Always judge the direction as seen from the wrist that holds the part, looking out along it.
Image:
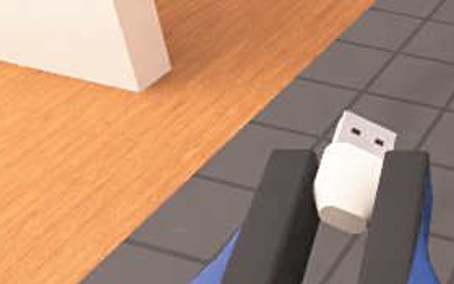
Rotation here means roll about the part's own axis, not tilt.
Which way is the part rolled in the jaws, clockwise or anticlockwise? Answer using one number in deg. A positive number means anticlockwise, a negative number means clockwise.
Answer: -30
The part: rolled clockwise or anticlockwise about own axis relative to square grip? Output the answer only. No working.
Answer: Clockwise
